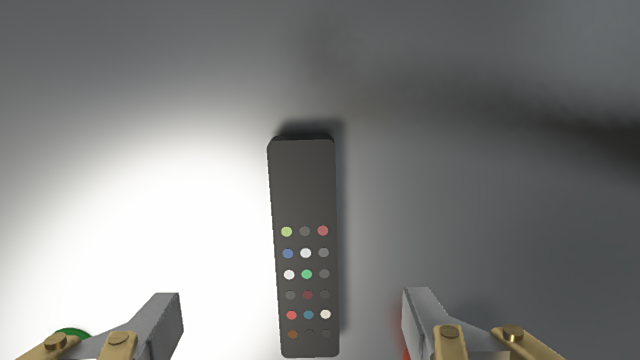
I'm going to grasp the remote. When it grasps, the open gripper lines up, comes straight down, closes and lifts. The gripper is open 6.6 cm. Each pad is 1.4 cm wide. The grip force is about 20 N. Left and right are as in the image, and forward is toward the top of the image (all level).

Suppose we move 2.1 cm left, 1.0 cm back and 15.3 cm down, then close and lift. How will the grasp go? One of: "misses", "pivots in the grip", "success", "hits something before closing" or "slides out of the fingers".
hits something before closing

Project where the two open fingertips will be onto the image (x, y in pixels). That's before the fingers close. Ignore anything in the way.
(225, 187) and (325, 185)

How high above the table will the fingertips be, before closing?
0.9 cm
